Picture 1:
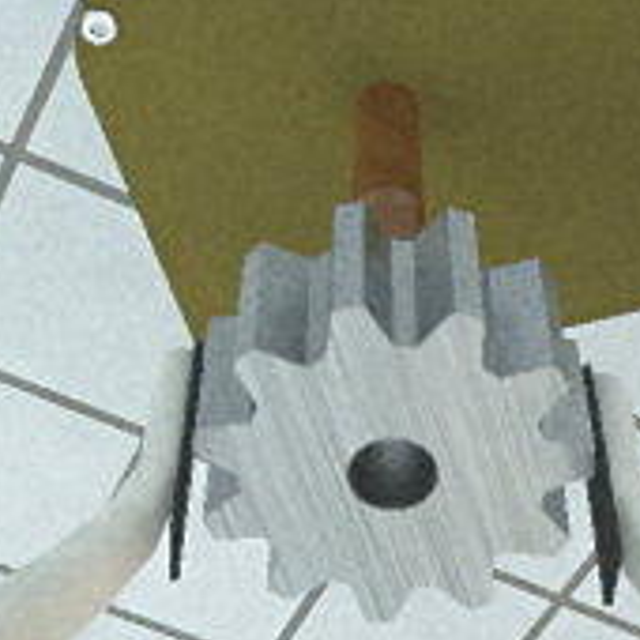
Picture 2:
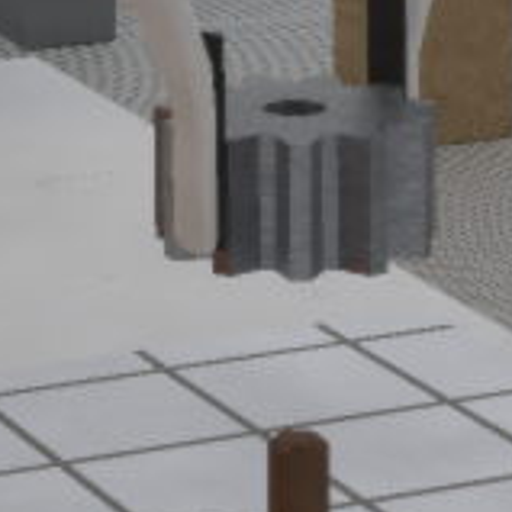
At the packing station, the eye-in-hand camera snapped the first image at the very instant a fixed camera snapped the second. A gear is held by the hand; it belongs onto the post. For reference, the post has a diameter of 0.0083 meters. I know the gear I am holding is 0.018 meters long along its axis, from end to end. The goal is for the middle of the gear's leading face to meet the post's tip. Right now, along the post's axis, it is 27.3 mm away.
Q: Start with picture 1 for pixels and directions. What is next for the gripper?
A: It's lined up and straight, so push it straight on.
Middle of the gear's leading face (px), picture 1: [391, 361]
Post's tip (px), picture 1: [388, 224]
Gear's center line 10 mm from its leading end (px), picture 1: [392, 421]
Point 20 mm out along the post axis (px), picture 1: [390, 321]
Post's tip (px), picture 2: [298, 436]
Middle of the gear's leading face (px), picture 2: [295, 240]
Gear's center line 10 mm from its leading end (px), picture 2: [295, 168]
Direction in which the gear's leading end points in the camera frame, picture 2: [0.03, 0.99, 0.16]
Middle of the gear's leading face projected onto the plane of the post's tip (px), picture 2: [297, 436]
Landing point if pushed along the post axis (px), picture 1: [388, 224]
